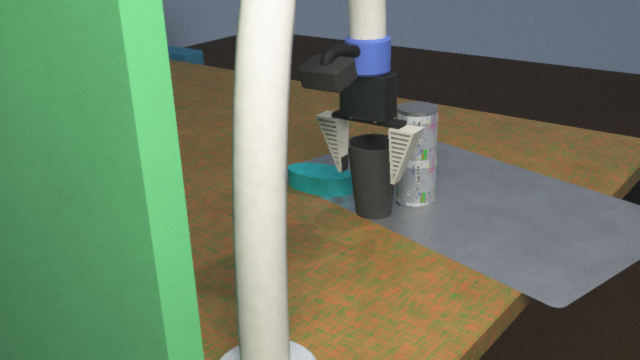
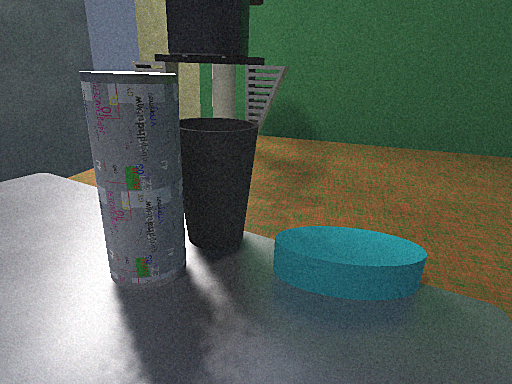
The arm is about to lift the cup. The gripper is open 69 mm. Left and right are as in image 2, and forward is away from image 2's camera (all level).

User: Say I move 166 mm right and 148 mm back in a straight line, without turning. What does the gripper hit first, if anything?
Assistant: The cup
